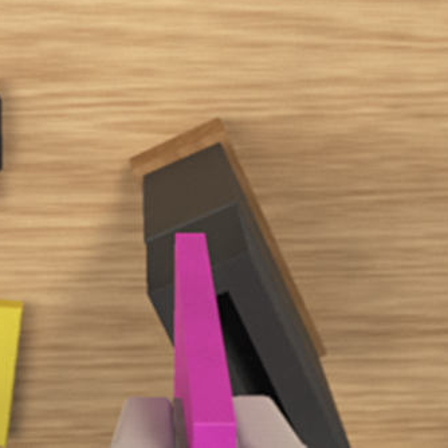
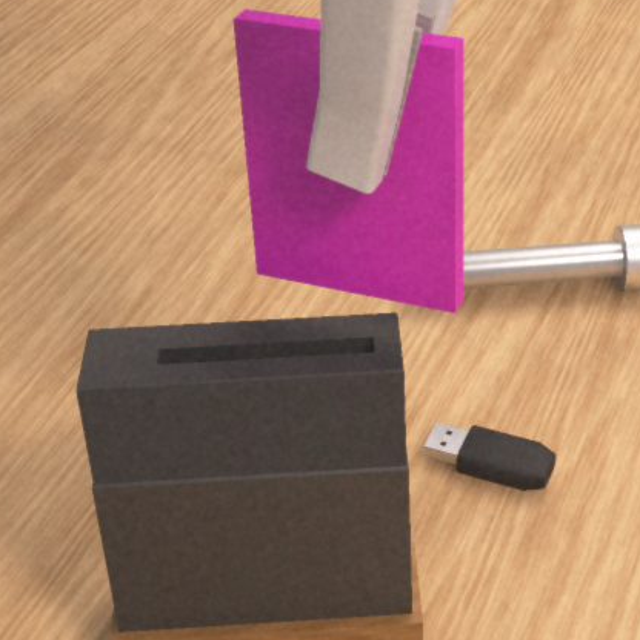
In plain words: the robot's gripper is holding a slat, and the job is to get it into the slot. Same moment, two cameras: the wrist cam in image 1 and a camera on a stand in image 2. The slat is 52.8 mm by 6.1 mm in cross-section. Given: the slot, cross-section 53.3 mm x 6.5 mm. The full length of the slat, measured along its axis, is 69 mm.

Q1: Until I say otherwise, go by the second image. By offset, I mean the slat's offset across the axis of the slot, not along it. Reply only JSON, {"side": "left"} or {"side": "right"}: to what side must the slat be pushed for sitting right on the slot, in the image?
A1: {"side": "left"}
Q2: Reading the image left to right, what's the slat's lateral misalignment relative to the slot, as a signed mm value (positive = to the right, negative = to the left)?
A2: +23.7 mm
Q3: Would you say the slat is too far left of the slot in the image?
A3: No
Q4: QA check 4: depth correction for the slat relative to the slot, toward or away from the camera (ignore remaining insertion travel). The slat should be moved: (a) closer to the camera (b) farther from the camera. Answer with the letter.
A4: a
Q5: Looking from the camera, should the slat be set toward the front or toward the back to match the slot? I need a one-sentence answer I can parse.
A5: It should be set toward the front.
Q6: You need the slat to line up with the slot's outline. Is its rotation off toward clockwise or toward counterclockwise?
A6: It's off toward clockwise.
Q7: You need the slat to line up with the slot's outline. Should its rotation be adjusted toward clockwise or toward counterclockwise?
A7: It should be adjusted toward counterclockwise.
